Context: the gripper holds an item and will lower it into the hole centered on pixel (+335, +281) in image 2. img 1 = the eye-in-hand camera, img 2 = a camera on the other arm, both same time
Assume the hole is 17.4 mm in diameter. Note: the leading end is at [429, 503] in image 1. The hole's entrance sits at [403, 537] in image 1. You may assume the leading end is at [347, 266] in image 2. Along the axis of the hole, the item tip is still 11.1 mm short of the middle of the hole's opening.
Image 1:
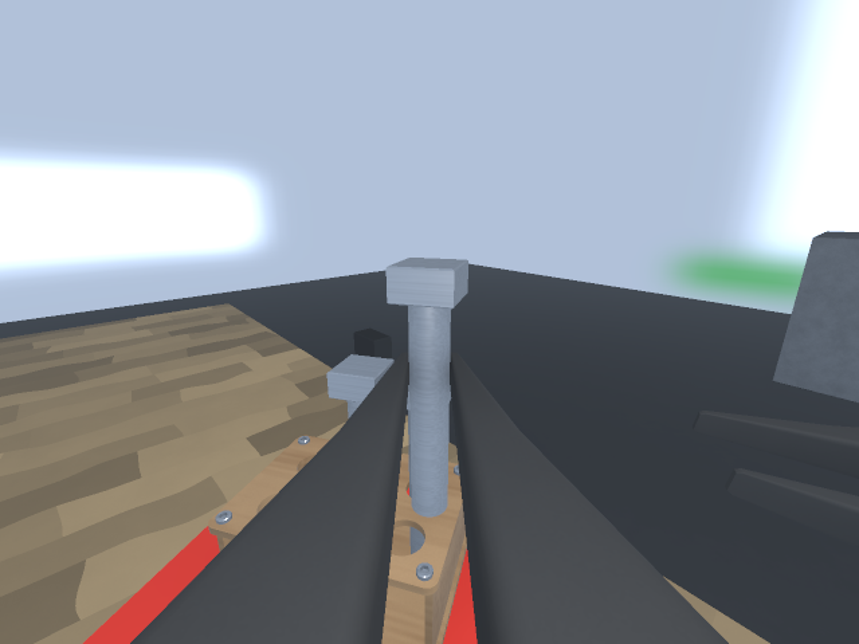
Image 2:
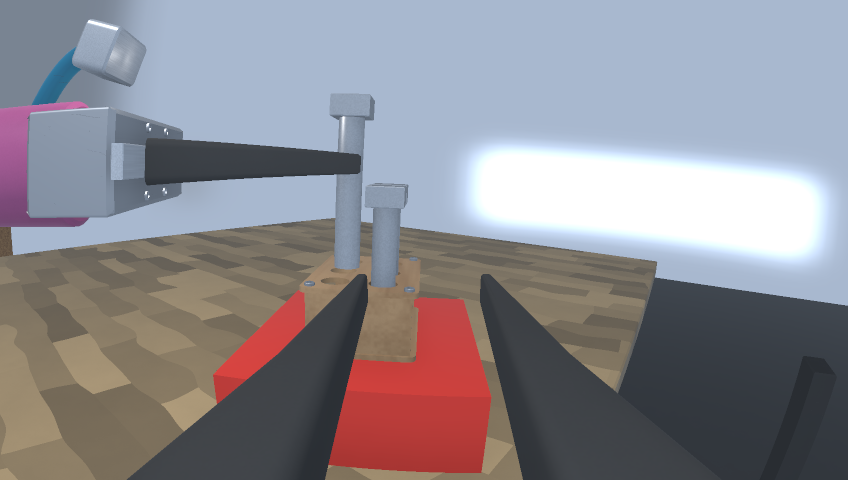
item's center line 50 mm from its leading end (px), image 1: [429, 389]
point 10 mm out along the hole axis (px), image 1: [402, 516]
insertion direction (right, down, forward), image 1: [0.00, 0.96, 0.29]
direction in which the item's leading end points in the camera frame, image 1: [0.00, 0.96, 0.29]
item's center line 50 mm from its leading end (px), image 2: [349, 178]
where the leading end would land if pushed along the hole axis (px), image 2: [346, 285]
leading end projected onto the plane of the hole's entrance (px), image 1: [429, 525]

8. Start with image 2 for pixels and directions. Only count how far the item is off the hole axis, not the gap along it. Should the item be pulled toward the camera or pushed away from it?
pushed

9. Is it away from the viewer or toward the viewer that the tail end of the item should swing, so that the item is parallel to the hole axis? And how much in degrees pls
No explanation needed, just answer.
0°
